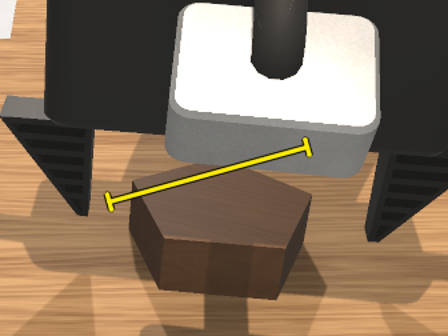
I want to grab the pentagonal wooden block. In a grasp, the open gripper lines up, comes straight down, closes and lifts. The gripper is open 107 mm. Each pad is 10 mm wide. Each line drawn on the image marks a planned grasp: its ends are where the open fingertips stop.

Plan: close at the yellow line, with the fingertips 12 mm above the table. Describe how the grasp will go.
A finger catches its edge, and pushes it aside.
